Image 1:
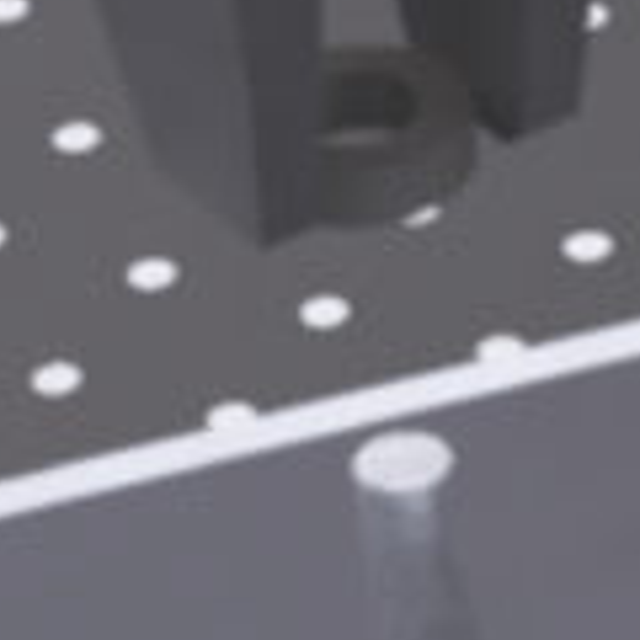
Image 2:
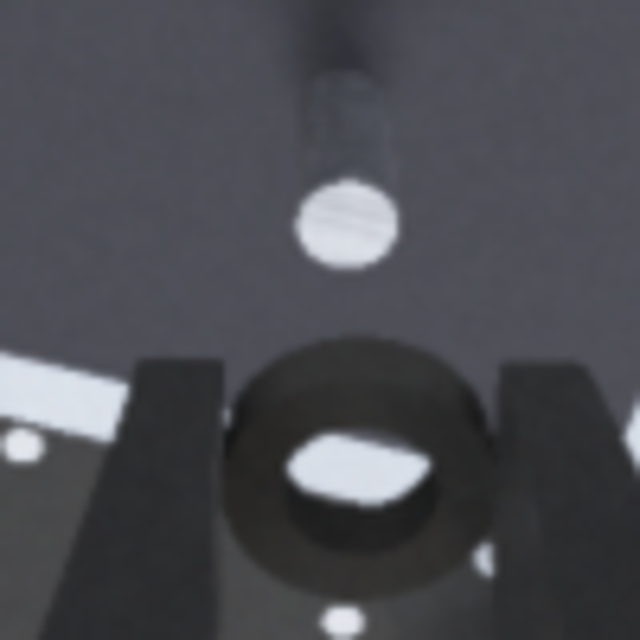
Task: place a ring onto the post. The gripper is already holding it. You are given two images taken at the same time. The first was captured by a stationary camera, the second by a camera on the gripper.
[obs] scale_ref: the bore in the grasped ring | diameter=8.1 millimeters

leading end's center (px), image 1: (361, 166)
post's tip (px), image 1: (402, 461)
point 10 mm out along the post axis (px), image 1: (383, 327)
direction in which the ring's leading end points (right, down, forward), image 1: [0.02, 0.70, 0.72]
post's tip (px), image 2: (347, 225)
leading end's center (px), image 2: (357, 444)
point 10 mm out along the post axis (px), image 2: (351, 319)
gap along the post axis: 22 mm
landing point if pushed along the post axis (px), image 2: (347, 225)
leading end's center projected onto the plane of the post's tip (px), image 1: (402, 461)

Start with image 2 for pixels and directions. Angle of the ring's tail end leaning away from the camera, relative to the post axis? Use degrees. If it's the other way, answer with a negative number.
0.0

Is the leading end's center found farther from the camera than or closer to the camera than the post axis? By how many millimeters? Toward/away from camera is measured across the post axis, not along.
0 mm
